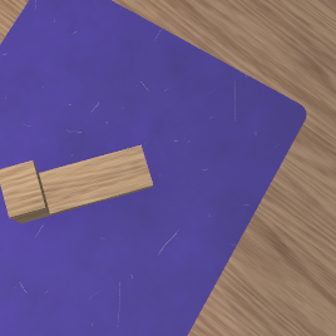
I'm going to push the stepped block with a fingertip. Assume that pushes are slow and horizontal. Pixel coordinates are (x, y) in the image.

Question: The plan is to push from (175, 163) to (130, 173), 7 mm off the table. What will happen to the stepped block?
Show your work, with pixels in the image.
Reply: In the image, it goes mostly left.
The center of mass is at (58, 188).
The push's line passes through the center of mass.
Pushing left, through the center of mass, slides it with almost no turn.
Answer: It slides along with almost no turn.
